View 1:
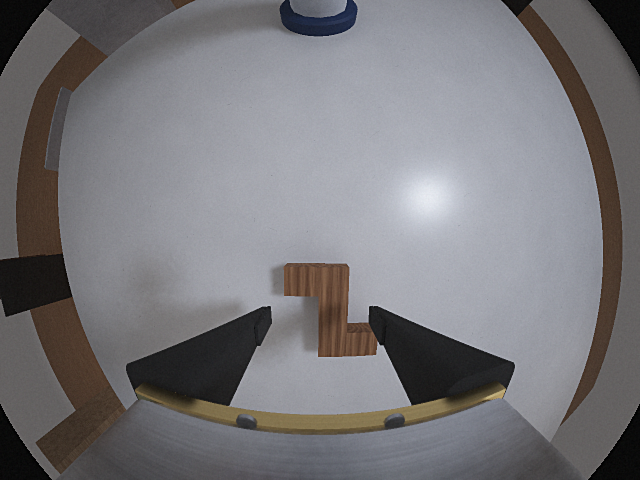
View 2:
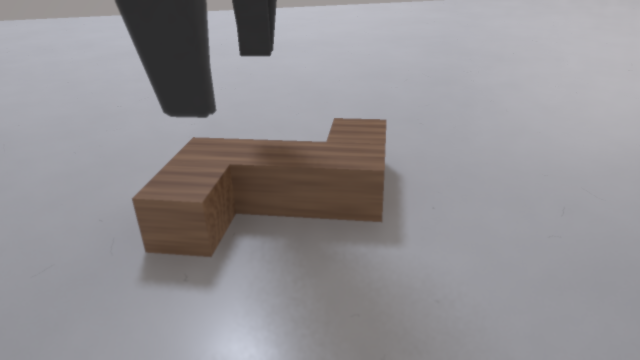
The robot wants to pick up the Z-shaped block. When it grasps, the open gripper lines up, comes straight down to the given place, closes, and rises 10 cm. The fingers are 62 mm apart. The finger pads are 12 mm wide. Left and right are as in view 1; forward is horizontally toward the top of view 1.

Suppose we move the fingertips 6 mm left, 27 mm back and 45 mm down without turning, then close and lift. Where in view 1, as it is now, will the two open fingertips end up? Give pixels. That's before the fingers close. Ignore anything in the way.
(277, 324) and (349, 324)

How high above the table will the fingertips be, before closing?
5 mm

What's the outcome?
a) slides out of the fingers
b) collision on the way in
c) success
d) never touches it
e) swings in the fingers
b

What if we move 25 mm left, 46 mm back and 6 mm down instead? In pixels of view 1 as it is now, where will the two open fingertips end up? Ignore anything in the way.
(244, 364) and (328, 368)

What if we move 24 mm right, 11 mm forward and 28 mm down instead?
(310, 288) and (391, 286)
